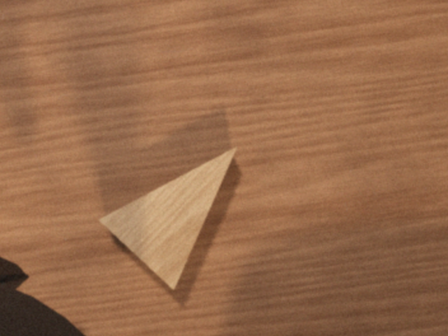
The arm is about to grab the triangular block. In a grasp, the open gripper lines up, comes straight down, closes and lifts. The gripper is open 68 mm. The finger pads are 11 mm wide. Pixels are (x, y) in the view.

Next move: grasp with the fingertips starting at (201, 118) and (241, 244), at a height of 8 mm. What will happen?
It's held firmly, and lifts cleanly.
